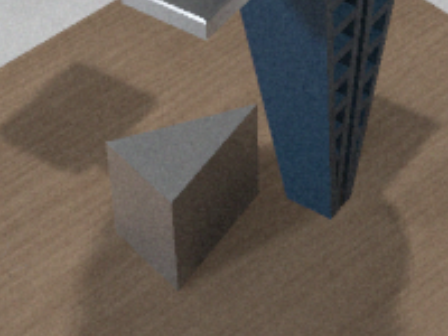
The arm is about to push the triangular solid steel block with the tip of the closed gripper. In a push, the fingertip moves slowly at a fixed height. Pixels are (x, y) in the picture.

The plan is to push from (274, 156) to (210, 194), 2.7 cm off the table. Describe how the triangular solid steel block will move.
It slides along with almost no turn.
